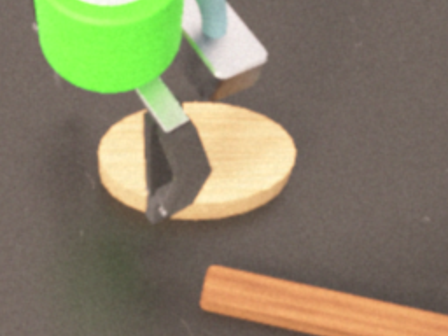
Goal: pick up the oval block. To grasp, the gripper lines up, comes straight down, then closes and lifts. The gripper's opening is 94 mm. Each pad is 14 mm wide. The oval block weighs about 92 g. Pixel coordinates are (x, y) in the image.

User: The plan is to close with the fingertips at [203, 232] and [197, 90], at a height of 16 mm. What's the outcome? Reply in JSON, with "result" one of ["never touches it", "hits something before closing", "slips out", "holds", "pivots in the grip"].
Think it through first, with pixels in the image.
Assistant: Way in: clear.
The fingers overlap it by 10 mm from their tips.
Width at the pads: 65 mm
Once gripped, the pads press on it head-on.
Weight: about 92 g
Center of mass: [195, 161], 3 mm horizontally from the middle of where it's gripped
The pads can hold that.
Answer: {"result": "holds"}
